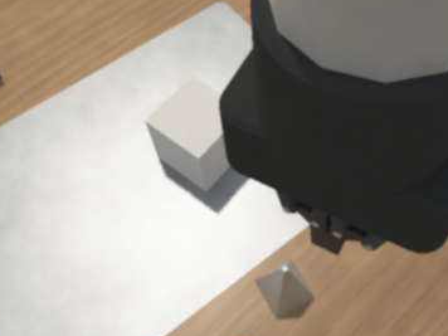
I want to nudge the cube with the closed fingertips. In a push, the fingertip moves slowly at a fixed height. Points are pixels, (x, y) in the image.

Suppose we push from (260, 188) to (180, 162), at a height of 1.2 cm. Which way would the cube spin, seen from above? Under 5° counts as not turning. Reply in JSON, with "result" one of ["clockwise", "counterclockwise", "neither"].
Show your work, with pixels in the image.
In the image, it goes mostly left.
The center of mass is at (199, 133). Projected to the push's height, it's at (201, 143).
The push's line passes below the center of mass.
Pushing left, below the center of mass, turns it clockwise.
Answer: {"result": "clockwise"}
